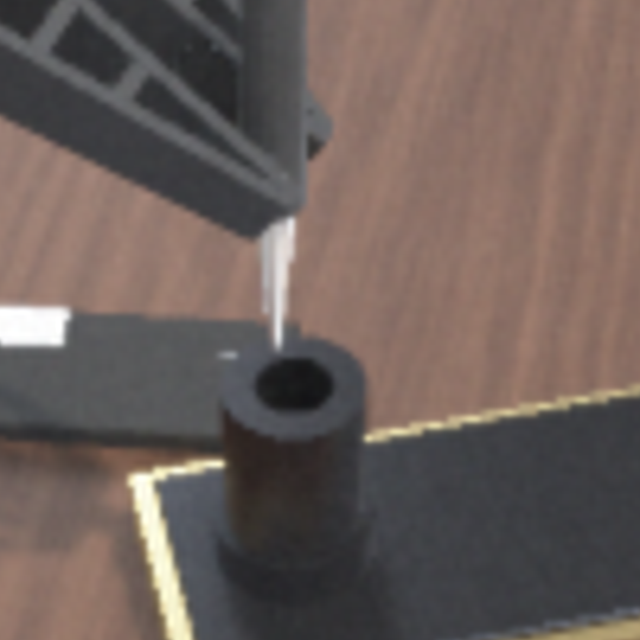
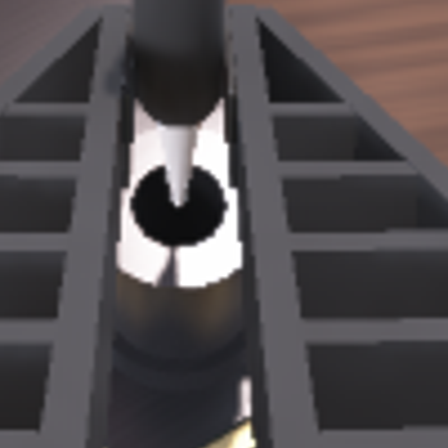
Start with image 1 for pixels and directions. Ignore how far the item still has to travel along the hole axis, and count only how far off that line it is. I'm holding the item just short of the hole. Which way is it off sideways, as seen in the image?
Left.
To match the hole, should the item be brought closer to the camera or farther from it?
Closer
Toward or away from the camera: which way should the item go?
Toward the camera
